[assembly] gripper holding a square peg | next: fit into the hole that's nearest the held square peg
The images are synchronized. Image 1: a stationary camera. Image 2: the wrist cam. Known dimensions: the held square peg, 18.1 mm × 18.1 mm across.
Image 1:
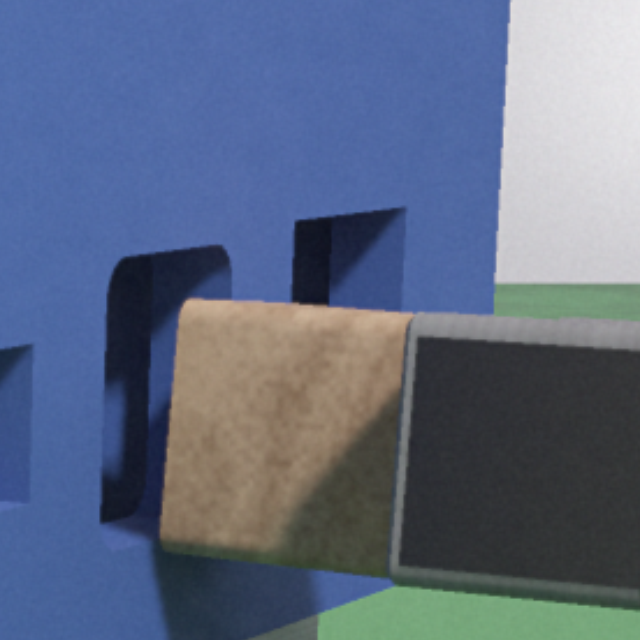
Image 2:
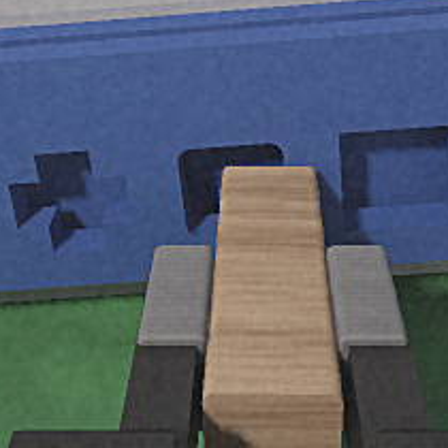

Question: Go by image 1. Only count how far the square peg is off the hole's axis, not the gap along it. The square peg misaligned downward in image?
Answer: Yes
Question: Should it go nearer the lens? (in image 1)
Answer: Yes
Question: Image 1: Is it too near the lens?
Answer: No
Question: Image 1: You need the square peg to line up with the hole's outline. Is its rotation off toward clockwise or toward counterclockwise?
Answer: It's off toward clockwise.
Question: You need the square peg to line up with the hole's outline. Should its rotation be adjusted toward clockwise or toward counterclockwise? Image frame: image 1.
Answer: It should be adjusted toward counterclockwise.
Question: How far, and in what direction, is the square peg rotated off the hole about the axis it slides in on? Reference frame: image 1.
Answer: 5 degrees clockwise
